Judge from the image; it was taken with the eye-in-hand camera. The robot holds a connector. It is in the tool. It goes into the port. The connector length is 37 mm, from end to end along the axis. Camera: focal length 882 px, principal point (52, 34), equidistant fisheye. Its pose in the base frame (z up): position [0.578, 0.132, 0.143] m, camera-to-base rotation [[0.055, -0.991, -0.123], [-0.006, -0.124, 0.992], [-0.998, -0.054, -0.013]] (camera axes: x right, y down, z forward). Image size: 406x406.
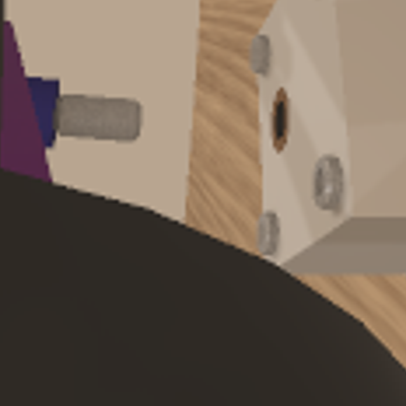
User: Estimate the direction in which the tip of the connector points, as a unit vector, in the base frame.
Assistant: [-0.01, -0.11, -0.99]
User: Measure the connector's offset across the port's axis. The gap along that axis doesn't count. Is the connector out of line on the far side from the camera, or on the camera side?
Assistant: On the camera side, 15.9 mm.
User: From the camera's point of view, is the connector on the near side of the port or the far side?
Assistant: The near side.
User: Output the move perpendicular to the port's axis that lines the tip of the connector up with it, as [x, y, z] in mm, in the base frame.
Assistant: [-2.4, 15.7, 0.0]
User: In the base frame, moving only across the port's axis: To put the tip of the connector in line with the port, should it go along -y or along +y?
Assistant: +y
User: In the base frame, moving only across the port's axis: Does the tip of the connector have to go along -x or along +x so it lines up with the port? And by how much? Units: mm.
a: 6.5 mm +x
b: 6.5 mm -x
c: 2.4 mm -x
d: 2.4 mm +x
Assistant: c
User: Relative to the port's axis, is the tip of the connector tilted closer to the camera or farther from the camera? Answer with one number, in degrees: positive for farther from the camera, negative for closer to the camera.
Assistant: -6
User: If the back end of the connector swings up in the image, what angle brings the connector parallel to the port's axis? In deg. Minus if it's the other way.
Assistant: -2
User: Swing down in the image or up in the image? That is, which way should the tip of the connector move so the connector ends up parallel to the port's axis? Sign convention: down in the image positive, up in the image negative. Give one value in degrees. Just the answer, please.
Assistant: -2
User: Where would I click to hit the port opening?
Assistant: (280, 120)
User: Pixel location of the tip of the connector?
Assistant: (141, 121)
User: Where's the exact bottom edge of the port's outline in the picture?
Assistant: (279, 139)
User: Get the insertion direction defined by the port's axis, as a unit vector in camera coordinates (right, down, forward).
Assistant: [1.00, 0.05, 0.01]
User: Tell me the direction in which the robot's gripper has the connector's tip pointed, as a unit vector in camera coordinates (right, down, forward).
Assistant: [0.99, 0.08, -0.09]
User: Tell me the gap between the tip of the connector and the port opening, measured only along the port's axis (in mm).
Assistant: 22.9 mm
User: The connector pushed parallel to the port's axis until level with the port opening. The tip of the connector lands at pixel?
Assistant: (312, 128)
